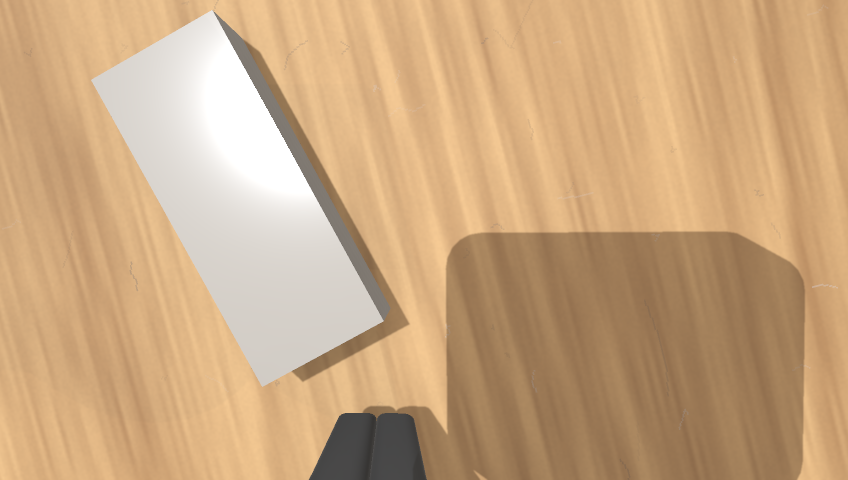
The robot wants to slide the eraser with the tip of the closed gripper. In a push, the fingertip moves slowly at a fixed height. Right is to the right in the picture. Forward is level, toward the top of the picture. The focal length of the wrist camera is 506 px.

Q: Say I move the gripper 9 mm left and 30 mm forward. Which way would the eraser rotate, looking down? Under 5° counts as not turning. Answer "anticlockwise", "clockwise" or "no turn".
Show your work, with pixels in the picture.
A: The push goes from (378, 432) to (323, 259).
In the picture, it goes mostly up.
The center of mass is at (251, 202).
The push's line passes right of the center of mass.
Pushing up, right of the center of mass, turns it counterclockwise.
Answer: anticlockwise
